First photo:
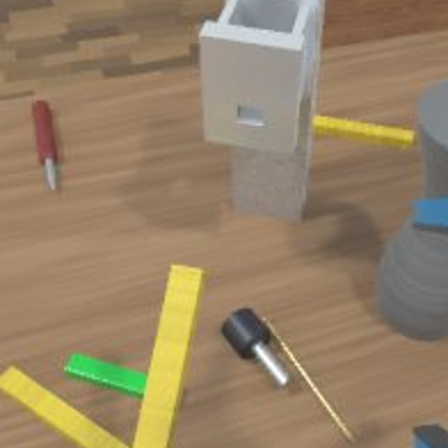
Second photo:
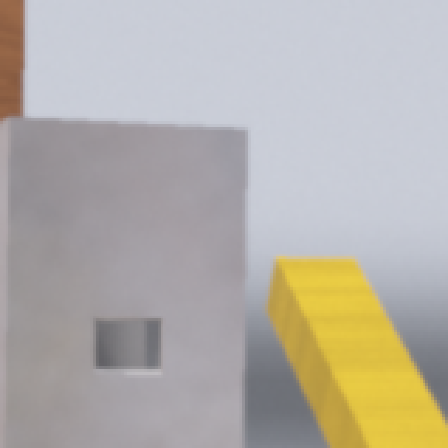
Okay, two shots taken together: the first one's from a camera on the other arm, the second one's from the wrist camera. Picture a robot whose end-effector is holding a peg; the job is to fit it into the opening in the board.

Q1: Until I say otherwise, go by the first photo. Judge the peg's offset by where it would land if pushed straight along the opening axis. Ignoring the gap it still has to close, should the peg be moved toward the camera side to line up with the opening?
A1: No

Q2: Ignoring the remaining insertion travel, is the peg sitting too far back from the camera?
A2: No.

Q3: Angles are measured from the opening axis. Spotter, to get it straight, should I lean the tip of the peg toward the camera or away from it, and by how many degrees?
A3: Away from the camera, 32.6°
